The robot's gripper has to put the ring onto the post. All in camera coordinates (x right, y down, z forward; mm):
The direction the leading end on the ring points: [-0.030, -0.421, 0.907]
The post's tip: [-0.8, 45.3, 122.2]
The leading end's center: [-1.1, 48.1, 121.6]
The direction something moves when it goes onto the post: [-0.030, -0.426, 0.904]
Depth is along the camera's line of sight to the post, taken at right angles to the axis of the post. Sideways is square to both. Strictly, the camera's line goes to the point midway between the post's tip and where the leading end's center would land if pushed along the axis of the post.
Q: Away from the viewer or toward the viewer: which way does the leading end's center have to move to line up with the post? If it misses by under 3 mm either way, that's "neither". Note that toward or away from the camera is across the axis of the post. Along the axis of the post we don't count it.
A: neither
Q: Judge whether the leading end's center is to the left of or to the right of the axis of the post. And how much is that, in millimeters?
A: left, 0.5 mm
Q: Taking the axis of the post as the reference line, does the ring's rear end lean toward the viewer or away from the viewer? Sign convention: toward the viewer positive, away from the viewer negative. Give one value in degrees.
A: 0.3
